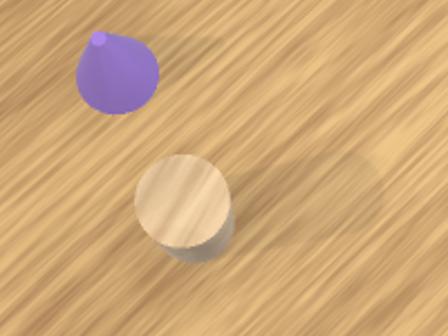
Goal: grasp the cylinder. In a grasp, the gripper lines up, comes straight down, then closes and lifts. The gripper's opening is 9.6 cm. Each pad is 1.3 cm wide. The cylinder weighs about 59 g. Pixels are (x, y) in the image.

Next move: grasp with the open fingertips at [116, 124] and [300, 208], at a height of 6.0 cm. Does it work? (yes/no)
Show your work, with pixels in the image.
Way in: clear.
The fingers overlap it by 0.7 cm from their tips.
They meet a corner or a slope.
That's too steep for friction to hold.
Answer: no
